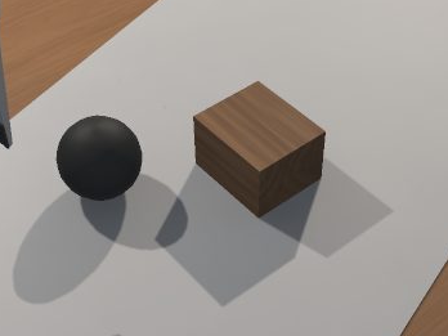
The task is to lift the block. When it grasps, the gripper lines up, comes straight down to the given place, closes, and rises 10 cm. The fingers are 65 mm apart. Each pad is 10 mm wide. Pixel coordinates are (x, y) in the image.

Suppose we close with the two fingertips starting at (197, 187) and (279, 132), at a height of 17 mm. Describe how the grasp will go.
A finger hits the block on the way in.
